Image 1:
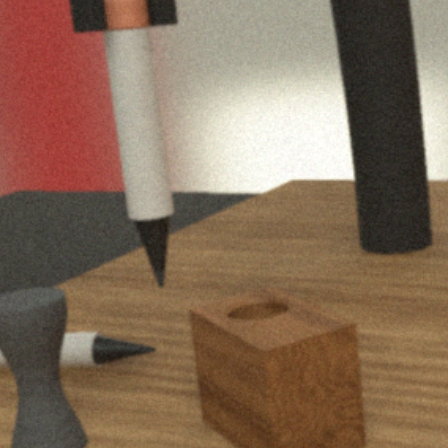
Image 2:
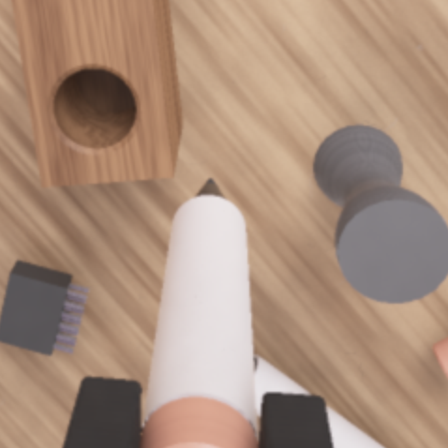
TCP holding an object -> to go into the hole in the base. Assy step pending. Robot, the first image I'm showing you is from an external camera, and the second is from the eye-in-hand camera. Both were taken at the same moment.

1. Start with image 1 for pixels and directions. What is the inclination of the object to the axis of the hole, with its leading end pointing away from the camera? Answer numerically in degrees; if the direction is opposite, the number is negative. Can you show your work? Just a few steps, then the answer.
If it were straight, the object would be seen about 74° from end-on
It's seen about 74° from end-on
Its tail end leans 74 - 74 = 0°
Answer: 0
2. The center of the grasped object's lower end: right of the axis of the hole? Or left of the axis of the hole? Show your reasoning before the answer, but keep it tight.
Leading end at (161,287), hole at (257,308)
Gap along the axis ≈ 13.6 mm
Pushed straight in, it lands at (165,316)
Its miss has a component of 92.6 px left
Scale that way ≈ 2.33 px/mm
Offset = 92.6 / 2.33 = 39.7 mm
Answer: Left
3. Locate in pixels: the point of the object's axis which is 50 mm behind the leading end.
(146,174)
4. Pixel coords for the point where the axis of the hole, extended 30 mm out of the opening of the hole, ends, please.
(250,242)
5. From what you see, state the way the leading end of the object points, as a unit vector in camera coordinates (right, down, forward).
[0.08, 0.97, 0.22]
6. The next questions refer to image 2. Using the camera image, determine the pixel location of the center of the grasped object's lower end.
(210,181)
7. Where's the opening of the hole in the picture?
(93,110)
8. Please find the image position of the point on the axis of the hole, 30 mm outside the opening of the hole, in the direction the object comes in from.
(75,142)
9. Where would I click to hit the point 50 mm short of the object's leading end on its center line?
(207,262)
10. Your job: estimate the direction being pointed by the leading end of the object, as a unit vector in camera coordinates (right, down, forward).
[0.11, -0.24, 0.96]
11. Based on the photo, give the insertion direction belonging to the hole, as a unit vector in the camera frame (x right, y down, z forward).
[0.11, -0.24, 0.96]
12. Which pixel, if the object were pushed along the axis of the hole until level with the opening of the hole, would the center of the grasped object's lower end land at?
(211,164)
